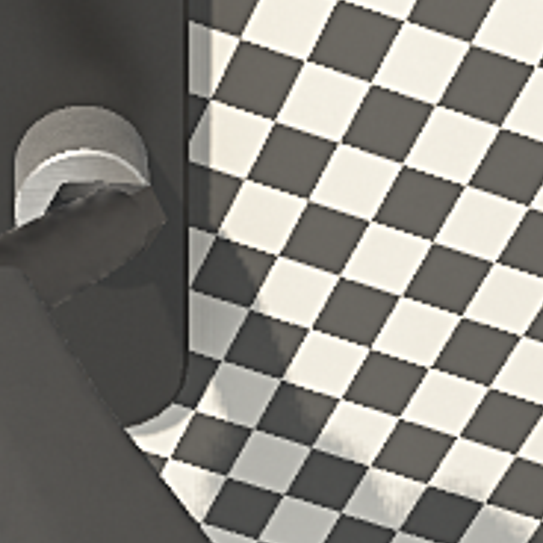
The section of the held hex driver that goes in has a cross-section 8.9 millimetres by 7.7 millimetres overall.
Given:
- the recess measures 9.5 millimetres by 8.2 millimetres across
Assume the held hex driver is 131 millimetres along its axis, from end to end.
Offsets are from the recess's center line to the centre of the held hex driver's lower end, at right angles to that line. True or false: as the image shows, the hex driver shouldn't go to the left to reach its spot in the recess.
False

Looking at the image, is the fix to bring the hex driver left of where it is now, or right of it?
The fix is to bring it left.

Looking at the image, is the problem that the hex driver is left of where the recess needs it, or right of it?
It's right of it.

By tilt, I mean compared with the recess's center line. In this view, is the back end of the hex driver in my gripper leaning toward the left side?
Yes

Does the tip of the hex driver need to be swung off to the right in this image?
No.

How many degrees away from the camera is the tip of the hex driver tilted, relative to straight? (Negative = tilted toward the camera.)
23°

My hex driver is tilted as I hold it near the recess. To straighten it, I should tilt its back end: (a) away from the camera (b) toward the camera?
a
